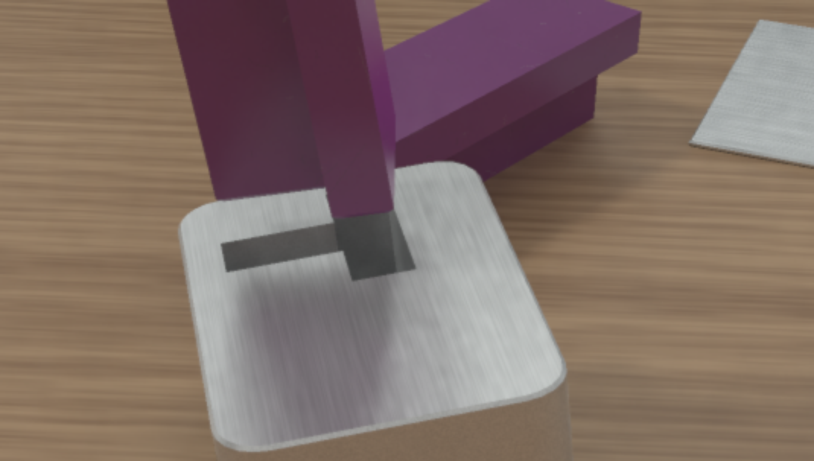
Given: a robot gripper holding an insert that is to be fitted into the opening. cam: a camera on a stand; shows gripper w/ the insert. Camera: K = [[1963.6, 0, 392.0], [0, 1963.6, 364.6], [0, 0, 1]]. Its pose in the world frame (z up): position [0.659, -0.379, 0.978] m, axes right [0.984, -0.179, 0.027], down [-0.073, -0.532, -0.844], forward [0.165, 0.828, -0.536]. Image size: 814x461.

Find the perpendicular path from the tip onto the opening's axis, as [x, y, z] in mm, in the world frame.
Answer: [-1.0, -2.0, -0.1]
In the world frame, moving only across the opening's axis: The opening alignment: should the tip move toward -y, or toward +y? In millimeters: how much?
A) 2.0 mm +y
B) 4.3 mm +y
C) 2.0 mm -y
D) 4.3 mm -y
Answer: C
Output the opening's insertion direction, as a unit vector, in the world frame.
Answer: [0.14, 0.00, -0.99]
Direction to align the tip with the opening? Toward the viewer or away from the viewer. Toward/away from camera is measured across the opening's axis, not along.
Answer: Toward
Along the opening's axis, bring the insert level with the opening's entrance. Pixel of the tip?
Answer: (316, 235)
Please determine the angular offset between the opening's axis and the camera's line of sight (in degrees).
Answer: 60
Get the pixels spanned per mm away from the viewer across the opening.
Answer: 2.7
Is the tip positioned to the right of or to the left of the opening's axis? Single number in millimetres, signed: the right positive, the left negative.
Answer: +0.9
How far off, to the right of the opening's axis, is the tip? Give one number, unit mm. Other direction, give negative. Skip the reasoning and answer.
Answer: +0.9
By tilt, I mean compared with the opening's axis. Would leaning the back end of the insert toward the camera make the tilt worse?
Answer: Yes
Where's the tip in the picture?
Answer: (307, 179)
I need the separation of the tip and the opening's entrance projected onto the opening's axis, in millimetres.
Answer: 11.9
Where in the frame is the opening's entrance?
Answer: (312, 241)
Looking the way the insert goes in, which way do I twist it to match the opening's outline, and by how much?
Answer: Counterclockwise, 11°
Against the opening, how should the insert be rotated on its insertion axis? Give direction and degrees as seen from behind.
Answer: Anticlockwise 11°
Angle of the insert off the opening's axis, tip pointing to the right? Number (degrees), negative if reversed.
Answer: +3
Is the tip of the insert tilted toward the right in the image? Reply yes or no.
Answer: yes
